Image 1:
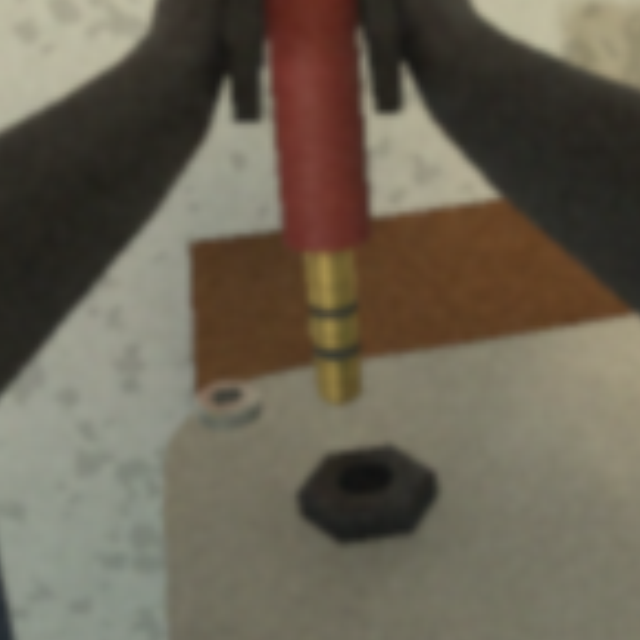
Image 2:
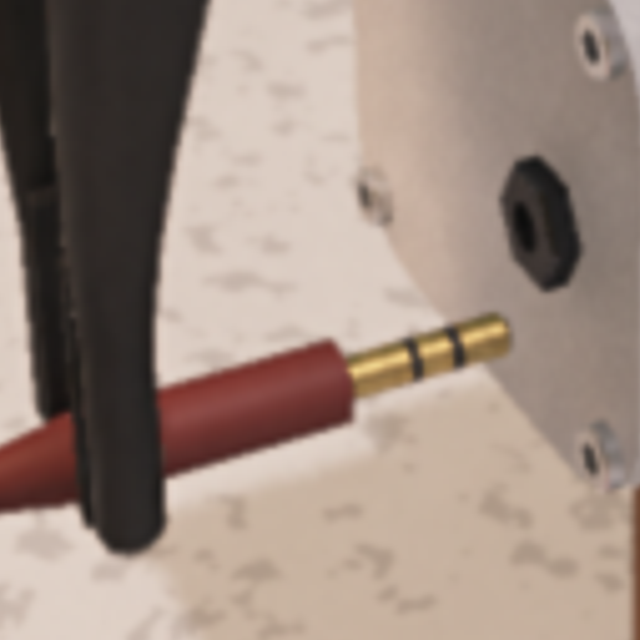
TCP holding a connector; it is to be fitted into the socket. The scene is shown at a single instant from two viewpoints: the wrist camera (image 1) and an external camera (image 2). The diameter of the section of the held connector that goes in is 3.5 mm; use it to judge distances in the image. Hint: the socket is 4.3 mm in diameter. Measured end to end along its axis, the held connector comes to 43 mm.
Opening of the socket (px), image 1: [365, 478]
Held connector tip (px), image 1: [340, 397]
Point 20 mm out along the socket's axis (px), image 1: [334, 241]
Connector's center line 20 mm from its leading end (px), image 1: [321, 159]
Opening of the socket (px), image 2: [525, 227]
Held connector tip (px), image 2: [506, 332]
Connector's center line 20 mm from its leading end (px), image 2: [267, 402]
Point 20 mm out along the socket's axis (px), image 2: [290, 291]
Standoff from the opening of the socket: 2.1 mm
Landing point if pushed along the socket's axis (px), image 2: [529, 325]
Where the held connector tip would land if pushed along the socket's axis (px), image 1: [343, 419]
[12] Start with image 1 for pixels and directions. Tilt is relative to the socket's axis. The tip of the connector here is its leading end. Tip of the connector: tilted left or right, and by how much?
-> Left by 2.7°
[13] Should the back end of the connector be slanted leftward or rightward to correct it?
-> It should be slanted leftward.
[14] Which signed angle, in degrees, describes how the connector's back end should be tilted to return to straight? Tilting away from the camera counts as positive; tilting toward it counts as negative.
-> -2.6°
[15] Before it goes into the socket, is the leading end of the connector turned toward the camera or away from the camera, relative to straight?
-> toward
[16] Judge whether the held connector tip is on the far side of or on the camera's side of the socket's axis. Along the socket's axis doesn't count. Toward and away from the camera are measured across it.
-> Far side
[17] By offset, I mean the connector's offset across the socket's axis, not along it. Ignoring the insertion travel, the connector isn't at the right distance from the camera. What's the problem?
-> It's too far from the camera.
